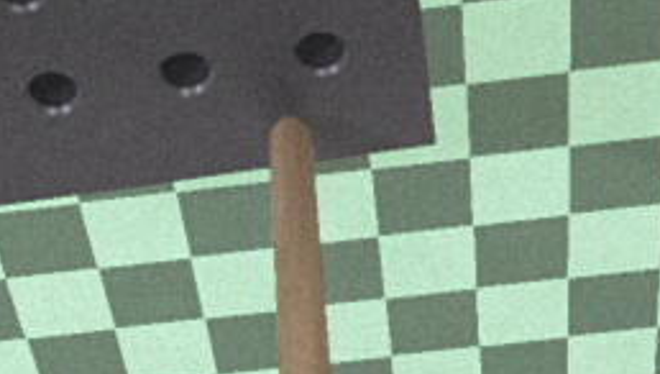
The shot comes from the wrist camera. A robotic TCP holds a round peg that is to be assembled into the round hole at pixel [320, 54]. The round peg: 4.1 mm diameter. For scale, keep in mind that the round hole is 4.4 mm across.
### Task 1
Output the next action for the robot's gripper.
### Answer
Swing the round peg's tail end 13.9° away from the viewer, pivoting on its tip. Shift the round peg 3 mm to the right and 7 mm toward the viewer. Then push it straight in.
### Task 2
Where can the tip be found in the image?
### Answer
(289, 127)
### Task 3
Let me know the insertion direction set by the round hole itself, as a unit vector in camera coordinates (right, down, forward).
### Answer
[-0.04, -0.75, 0.66]
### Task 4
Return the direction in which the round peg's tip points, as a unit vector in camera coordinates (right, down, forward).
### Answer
[-0.02, -0.57, 0.82]
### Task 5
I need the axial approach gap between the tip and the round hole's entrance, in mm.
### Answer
2
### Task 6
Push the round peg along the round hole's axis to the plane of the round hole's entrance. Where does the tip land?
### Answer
(288, 113)
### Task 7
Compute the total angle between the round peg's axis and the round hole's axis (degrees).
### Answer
13.9
